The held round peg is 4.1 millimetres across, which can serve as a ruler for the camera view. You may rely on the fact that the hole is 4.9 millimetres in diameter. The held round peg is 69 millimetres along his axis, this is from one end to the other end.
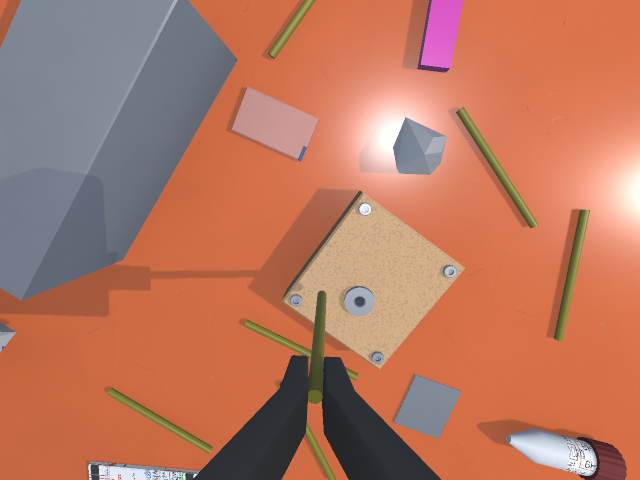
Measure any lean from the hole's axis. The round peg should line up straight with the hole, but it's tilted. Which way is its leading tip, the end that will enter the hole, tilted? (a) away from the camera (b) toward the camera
b
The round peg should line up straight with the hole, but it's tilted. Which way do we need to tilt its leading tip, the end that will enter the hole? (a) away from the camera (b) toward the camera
a
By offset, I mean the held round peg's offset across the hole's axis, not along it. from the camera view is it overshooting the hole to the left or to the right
to the left
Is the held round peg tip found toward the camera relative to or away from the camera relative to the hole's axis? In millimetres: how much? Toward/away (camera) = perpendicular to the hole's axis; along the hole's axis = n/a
Toward, 7.1 mm
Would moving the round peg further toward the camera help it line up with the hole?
No
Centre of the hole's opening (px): (359, 302)
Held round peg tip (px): (322, 294)
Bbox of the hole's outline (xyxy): [354, 297, 364, 306]
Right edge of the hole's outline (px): (364, 301)
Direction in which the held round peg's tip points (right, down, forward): [0.04, -0.22, 0.98]
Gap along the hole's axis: 7.8 mm
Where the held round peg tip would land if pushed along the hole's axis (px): (322, 289)
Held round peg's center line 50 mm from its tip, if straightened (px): (315, 349)
